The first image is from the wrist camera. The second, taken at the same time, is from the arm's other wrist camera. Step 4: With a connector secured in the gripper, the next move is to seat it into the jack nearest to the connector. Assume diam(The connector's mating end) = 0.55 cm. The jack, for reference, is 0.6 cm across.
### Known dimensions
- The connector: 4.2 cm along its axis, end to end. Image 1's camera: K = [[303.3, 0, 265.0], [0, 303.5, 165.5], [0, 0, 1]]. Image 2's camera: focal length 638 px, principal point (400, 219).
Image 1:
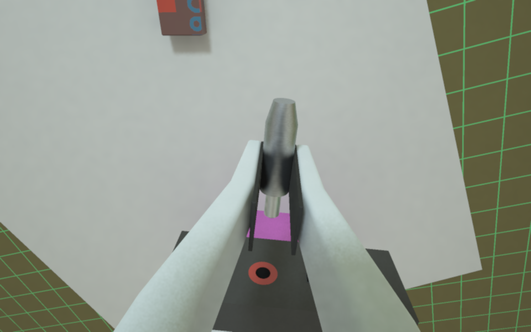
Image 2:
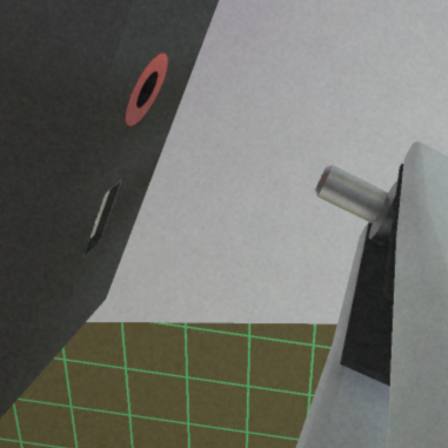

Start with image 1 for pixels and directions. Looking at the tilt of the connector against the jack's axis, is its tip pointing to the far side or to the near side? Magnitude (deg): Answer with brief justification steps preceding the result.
If it were straight, the connector would be seen about 53° from end-on
It's seen about 54° from end-on
Its back end leans 54 - 53 = 1° to the far side, so its tip points to the near side
Answer: Near side, 1°
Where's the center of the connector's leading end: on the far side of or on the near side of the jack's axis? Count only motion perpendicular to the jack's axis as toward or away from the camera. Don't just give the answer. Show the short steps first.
Image 1: tip at (271, 215), jack at (262, 272)
Image 2: tip at (320, 178), jack at (147, 89)
Let g be the gap along the axis, d the offset away from image 1's camera, and s the offset to the right in image 1
s ≈ 0.7 mm
In image 1 it looks 19.9 mm out along the axis: 0.68 g + 0.74 d = 19.9
In image 2 it looks 27.3 mm out along the axis: 0.96 g + 0.25 d + 0.1 s = 27.3
Solving: g = 28.1 mm, d = 1.1 mm
Answer: Far side
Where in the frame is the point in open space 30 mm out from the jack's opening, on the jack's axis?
(269, 212)
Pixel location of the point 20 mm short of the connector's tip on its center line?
(276, 165)
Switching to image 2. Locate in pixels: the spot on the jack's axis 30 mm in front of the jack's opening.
(333, 184)
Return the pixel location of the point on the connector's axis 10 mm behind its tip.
(377, 206)
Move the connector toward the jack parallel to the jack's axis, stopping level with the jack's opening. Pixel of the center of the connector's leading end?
(149, 91)
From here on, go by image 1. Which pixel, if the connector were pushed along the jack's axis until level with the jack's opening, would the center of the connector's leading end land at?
(264, 270)
